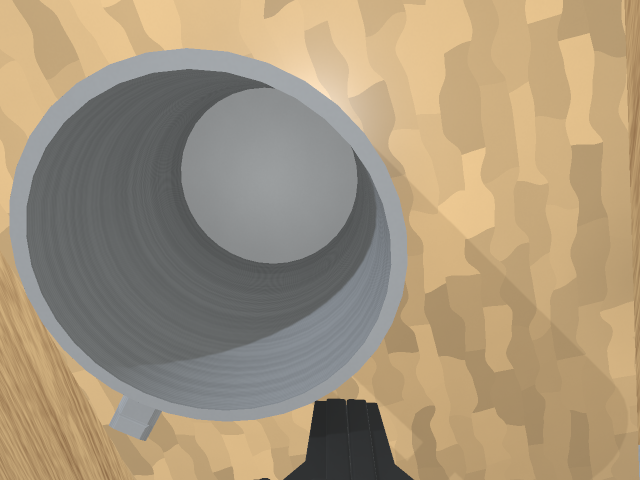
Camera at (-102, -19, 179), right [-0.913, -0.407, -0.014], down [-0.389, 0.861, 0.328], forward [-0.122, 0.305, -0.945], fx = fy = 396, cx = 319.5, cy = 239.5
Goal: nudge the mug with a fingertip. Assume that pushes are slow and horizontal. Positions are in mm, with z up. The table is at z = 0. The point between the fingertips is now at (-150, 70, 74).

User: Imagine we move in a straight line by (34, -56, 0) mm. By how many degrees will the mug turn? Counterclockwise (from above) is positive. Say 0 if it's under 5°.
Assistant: 21

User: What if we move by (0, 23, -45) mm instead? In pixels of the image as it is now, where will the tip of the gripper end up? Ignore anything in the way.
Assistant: (318, 385)

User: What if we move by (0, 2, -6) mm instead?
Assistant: (341, 416)

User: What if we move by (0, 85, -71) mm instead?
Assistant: (275, 436)

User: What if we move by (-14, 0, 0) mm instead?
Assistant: (383, 438)

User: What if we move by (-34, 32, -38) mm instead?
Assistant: (378, 435)

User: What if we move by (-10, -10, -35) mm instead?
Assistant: (373, 350)

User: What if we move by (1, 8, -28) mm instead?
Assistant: (331, 385)

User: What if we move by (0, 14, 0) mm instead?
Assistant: (327, 453)
